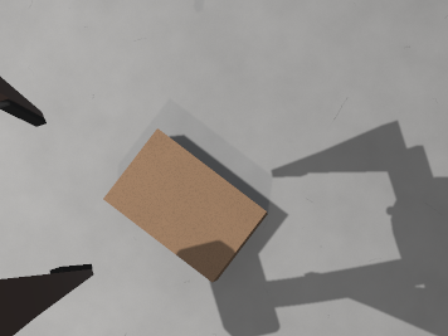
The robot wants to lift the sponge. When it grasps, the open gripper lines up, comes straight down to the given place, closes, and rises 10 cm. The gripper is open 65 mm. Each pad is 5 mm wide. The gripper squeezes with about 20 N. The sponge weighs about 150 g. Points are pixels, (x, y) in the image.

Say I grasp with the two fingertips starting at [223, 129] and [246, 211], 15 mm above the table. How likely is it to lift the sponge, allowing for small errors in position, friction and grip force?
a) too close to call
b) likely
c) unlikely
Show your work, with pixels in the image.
Way in: a finger hits the sponge at [249, 211].
Answer: c
